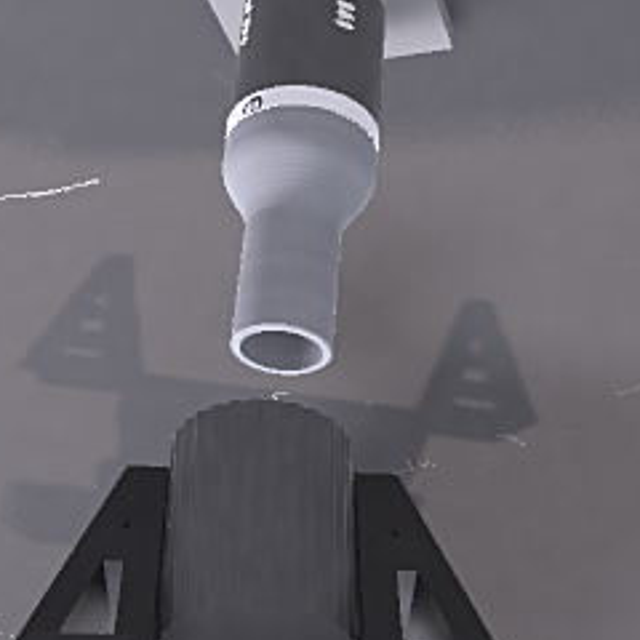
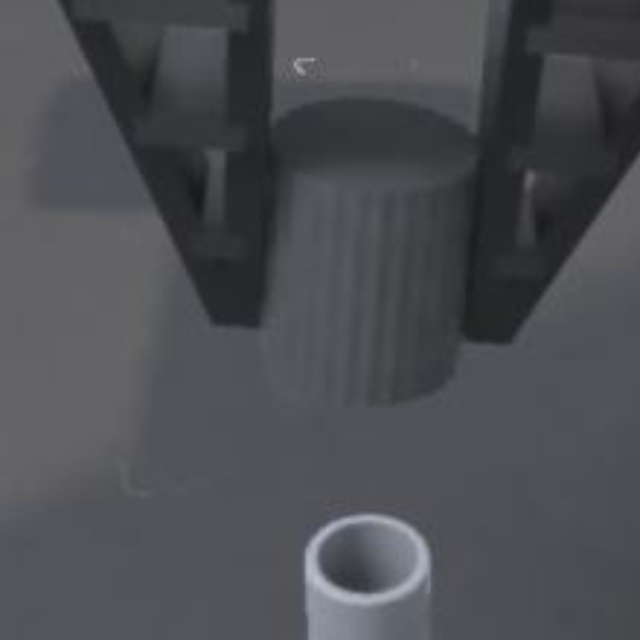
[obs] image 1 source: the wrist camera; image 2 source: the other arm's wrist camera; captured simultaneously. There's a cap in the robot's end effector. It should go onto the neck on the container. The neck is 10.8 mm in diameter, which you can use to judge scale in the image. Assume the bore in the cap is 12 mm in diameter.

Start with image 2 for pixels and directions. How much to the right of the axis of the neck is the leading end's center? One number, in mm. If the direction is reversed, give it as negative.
-0.3

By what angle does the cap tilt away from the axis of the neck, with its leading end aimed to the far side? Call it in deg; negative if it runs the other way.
-8

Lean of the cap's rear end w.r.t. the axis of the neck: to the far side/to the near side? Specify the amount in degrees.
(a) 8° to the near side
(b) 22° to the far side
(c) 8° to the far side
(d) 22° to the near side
c

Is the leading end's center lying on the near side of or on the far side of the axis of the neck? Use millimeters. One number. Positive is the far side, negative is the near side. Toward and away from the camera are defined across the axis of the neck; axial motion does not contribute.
9.1

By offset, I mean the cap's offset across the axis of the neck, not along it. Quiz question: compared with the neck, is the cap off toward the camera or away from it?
Away from it

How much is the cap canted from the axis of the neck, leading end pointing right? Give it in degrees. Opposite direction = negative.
-5
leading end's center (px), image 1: (261, 451)
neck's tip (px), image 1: (281, 351)
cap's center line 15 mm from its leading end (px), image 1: (258, 603)
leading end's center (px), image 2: (359, 352)
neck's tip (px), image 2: (367, 557)
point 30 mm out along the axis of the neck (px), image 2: (362, 281)
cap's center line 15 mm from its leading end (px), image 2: (371, 192)
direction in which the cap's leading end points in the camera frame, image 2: [-0.09, 0.81, 0.58]
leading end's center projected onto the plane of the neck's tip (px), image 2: (362, 484)
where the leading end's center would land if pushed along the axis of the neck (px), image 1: (276, 307)

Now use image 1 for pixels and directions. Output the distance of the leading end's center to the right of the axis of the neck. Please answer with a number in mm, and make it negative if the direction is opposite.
-0.9

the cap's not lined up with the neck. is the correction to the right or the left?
to the right
